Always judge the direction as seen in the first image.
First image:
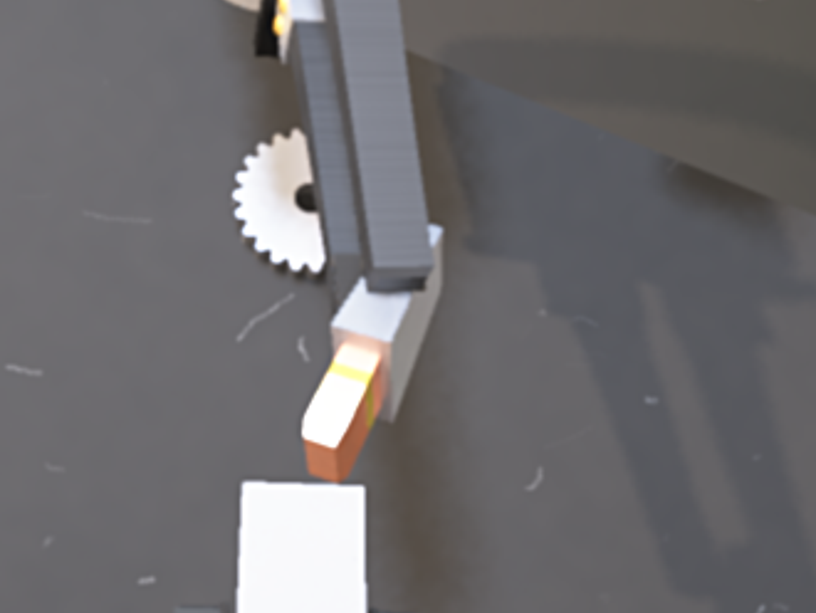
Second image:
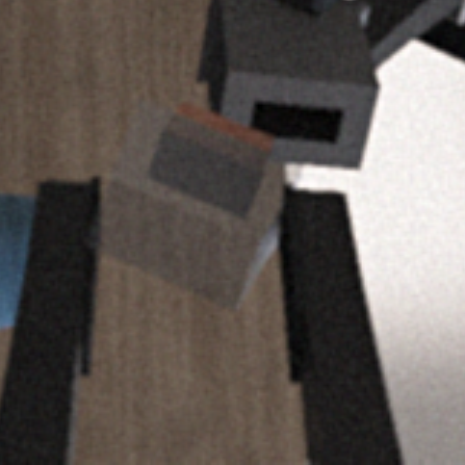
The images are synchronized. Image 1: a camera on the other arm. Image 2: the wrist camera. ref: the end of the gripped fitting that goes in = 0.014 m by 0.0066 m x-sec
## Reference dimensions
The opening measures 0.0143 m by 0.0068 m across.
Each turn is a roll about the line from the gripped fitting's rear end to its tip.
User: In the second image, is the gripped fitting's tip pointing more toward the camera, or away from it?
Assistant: away
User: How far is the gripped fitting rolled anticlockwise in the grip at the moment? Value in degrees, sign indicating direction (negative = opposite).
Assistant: 18.4
